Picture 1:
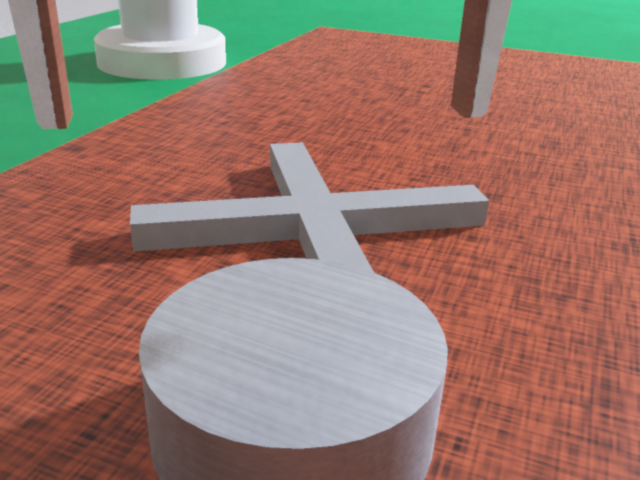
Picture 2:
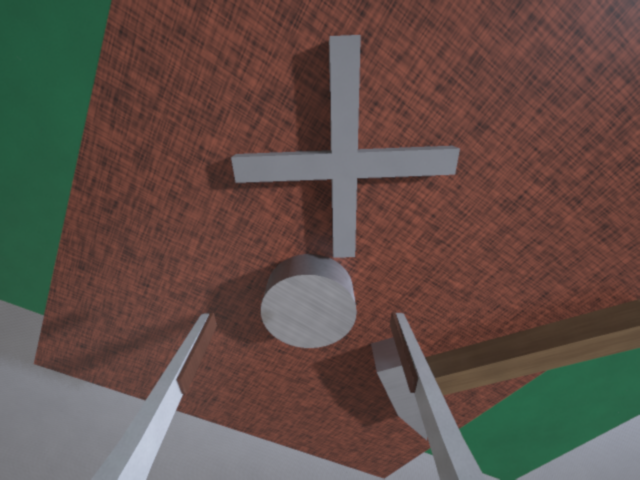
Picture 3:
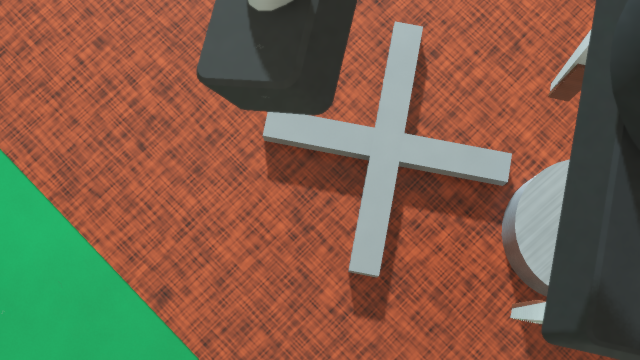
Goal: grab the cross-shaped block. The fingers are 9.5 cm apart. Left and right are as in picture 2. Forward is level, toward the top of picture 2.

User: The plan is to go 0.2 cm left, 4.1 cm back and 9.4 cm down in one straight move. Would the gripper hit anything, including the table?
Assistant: Yes
